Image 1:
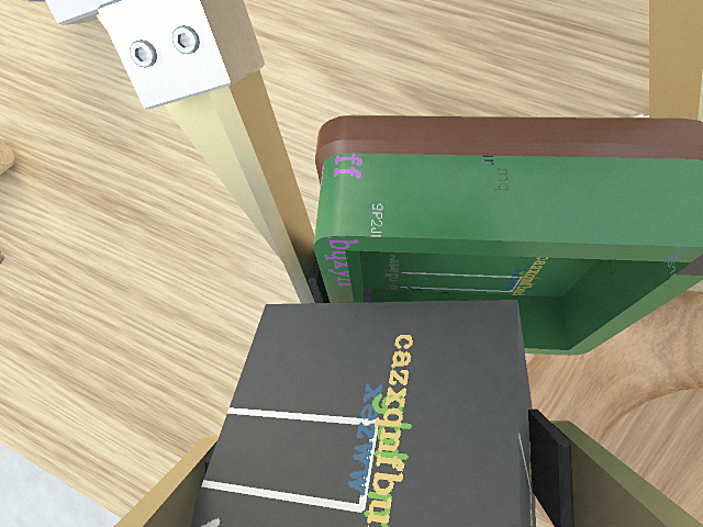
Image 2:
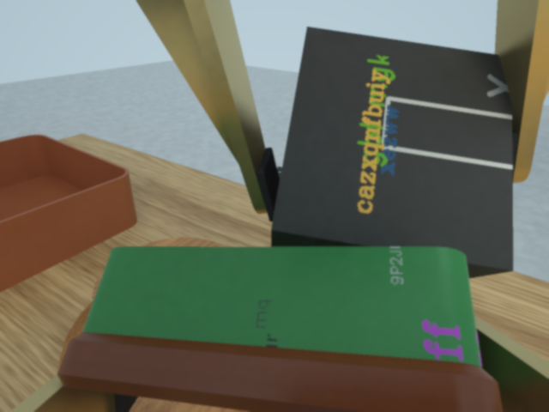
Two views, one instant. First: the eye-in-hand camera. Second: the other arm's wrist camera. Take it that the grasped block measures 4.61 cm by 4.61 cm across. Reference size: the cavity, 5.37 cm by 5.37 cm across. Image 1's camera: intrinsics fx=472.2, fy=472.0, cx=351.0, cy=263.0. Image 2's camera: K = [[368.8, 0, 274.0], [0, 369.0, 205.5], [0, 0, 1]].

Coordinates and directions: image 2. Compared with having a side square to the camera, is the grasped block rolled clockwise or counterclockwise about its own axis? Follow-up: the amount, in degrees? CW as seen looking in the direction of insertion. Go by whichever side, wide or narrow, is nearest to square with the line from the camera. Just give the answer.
Counterclockwise, 13°
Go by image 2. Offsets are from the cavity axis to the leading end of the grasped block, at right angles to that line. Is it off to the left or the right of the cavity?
right
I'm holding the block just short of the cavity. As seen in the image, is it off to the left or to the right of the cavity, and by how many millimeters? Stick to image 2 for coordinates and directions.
To the right, 15 mm
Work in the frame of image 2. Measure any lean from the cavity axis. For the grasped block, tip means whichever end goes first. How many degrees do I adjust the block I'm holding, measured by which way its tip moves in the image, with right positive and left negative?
5°
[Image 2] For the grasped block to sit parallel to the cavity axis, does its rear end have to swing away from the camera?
Yes
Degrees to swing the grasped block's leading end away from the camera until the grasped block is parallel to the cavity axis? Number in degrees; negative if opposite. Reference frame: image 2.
-12
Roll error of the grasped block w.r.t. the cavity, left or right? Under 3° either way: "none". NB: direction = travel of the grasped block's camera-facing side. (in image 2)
Right
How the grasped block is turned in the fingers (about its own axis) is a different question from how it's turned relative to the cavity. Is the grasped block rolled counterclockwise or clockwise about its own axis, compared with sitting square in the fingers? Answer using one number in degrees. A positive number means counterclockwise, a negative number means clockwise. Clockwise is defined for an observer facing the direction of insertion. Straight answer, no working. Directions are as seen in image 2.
15
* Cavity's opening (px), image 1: [481, 311]
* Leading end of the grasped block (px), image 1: [410, 361]
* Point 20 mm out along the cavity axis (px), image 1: [486, 410]
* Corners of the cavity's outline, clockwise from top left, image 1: [344, 250], [692, 262], [568, 350], [360, 339]
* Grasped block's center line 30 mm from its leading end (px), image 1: [388, 518]
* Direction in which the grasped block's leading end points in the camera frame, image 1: [0.19, -0.80, 0.57]
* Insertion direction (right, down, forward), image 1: [0.07, -0.91, 0.41]
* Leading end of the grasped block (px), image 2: [361, 265]
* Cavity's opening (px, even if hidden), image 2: [298, 300]
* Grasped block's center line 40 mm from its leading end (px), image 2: [376, 123]
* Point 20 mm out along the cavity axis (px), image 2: [304, 226]
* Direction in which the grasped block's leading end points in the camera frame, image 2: [-0.17, 0.95, -0.27]
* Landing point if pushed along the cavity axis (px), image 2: [361, 307]
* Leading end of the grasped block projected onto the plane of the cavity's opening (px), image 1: [410, 313]
